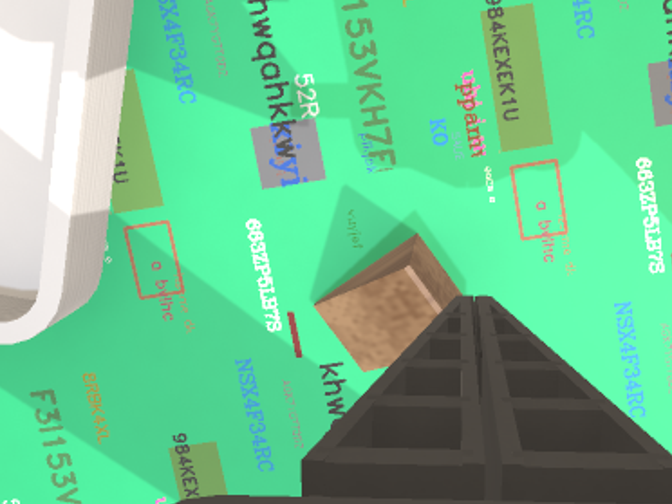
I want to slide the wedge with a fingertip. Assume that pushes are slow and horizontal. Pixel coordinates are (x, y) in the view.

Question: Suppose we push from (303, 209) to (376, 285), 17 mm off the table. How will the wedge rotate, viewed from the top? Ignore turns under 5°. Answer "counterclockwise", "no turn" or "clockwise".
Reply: no turn
